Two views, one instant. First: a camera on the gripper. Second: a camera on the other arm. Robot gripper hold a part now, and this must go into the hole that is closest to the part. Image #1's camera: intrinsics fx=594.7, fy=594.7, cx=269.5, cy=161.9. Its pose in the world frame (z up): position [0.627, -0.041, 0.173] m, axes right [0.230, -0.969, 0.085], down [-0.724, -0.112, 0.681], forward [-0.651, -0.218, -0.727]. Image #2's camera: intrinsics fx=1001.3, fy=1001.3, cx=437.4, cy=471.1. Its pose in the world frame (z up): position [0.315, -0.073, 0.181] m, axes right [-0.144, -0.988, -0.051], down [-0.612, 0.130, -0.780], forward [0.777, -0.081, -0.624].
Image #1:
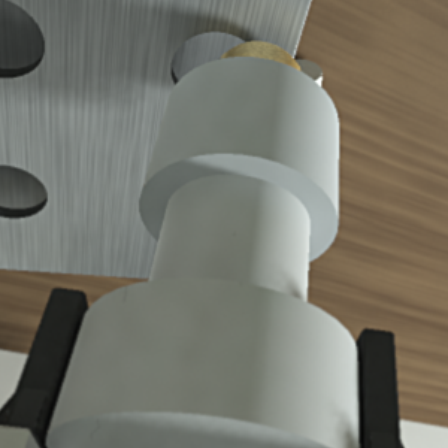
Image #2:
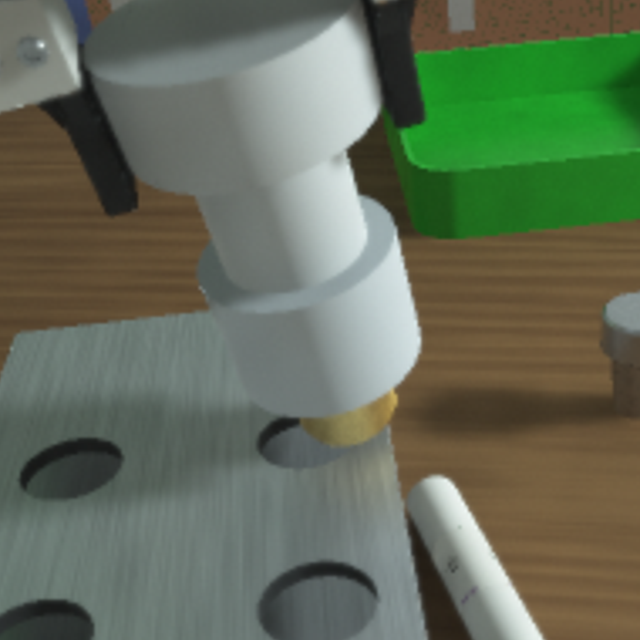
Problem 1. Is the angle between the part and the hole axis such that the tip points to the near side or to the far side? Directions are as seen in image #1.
near side
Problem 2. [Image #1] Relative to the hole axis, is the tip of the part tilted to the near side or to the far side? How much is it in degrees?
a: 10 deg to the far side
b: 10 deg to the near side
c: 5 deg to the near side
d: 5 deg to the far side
c
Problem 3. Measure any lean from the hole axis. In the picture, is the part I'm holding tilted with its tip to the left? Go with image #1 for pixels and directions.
No
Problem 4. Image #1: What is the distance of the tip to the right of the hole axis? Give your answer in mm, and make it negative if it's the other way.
12.6
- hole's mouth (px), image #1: [215, 71]
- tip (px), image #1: [259, 73]
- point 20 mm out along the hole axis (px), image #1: [216, 113]
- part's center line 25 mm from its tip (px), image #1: [250, 135]
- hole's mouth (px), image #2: [306, 438]
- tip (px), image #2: [350, 415]
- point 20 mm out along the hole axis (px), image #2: [295, 374]
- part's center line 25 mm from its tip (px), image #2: [326, 342]
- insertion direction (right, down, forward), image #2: [0.05, 0.78, 0.62]
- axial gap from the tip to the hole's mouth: 3.1 mm
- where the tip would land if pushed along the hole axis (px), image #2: [351, 424]
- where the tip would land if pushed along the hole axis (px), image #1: [258, 67]
